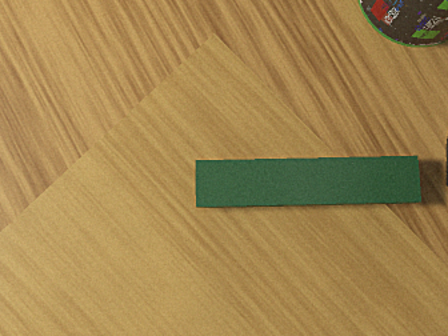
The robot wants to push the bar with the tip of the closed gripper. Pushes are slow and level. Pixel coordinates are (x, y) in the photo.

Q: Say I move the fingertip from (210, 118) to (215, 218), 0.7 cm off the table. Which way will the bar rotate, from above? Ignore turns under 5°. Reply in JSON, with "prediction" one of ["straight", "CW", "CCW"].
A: {"prediction": "CCW"}
